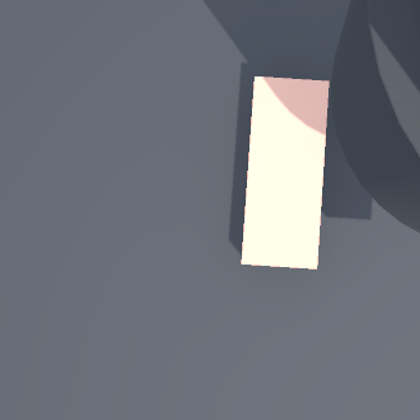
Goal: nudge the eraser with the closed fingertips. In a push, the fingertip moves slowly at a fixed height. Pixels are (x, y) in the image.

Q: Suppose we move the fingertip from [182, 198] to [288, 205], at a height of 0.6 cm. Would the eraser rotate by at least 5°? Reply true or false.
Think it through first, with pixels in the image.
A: In the image, it goes mostly right.
The center of mass is at [285, 172].
The push's line passes below the center of mass.
Pushing right, below the center of mass, turns it counterclockwise.
Answer: true
